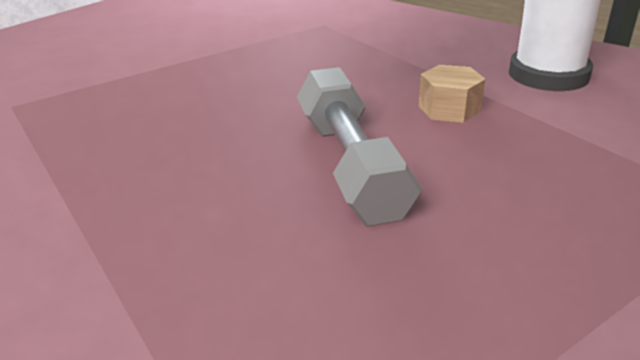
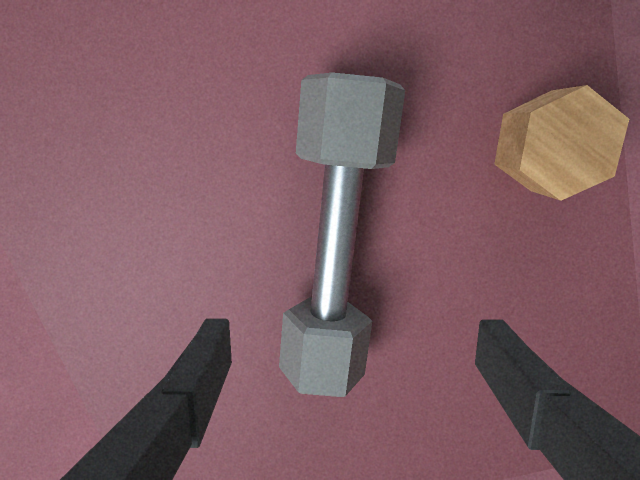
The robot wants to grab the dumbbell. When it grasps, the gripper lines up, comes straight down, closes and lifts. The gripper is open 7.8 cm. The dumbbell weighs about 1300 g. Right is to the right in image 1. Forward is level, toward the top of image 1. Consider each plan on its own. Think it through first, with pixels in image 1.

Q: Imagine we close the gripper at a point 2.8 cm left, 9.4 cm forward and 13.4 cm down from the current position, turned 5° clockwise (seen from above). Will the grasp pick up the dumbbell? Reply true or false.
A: Open fingertips: [281, 93] and [354, 83]
Their height above the table: 2.9 cm
Way in: clear.
The fingers overlap it by 2.2 cm from their tips.
They meet a corner or a slope.
That's too steep for friction to hold.
Answer: false

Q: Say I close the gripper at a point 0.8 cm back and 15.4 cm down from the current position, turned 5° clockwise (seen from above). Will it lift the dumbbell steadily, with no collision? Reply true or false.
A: Open fingertips: [307, 161] and [390, 148]
Their height above the table: 0.8 cm
Way in: clear.
The fingers overlap it by 3.0 cm from their tips.
Width at the pads: 2.3 cm
Once gripped, the pads press on it head-on.
Weight: about 1300 g
Center of mass: [351, 136], 0.2 cm horizontally from the middle of where it's gripped
The pads can hold that.
Answer: true
